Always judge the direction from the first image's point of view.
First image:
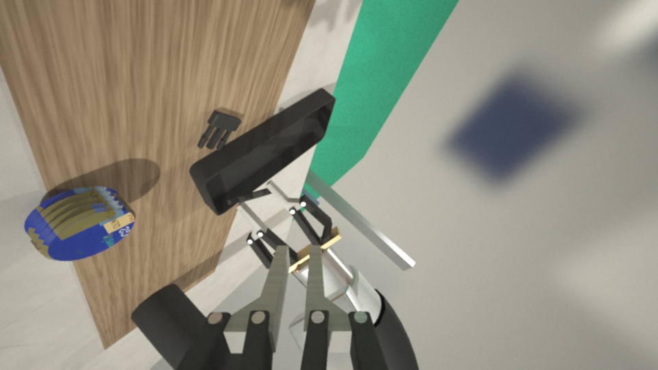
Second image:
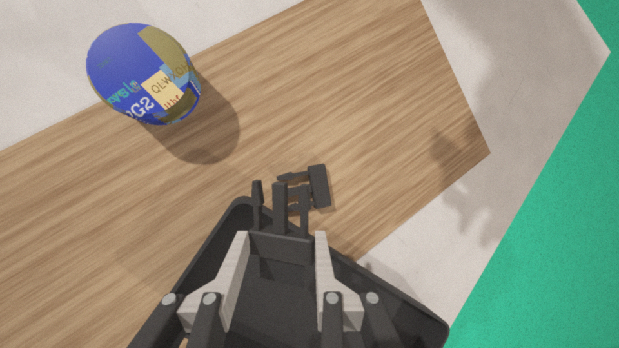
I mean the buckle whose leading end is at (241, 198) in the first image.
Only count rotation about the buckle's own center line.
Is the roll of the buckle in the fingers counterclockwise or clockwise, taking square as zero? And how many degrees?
Clockwise, 19.2 degrees
